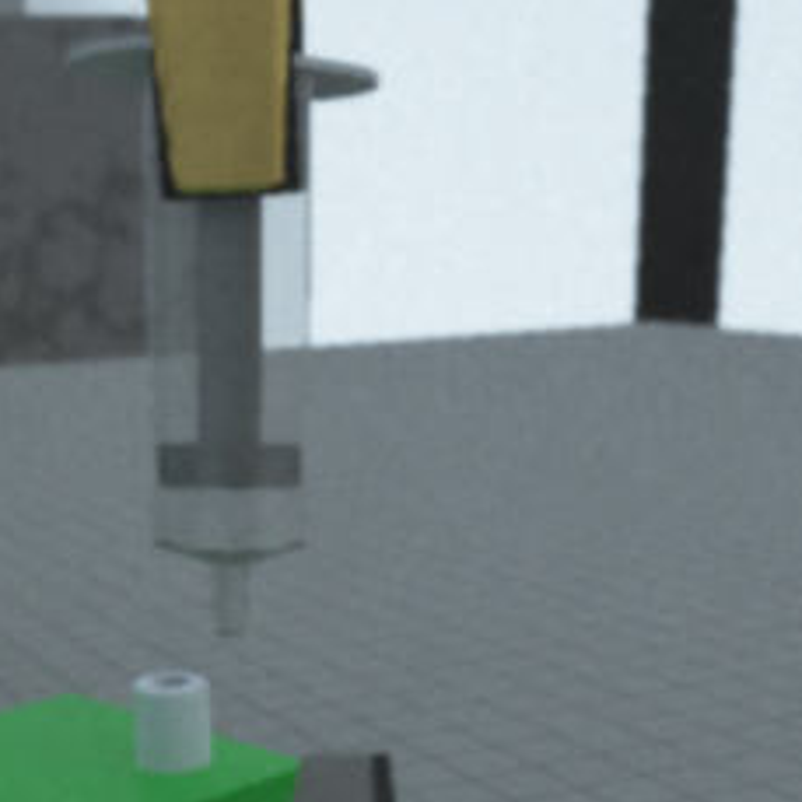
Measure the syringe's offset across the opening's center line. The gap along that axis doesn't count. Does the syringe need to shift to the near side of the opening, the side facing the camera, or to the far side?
near
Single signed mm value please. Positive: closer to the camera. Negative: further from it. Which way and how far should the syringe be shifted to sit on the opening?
23.8
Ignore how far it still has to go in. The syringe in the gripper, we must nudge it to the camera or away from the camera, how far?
To the camera, 23.8 mm.
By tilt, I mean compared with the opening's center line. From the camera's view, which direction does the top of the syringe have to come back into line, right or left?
Left
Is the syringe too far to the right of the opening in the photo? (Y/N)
Y
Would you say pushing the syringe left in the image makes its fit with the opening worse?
No
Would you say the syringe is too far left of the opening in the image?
No
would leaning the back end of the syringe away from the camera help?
no
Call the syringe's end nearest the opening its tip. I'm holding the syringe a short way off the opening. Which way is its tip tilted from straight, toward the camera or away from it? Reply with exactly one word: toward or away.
toward
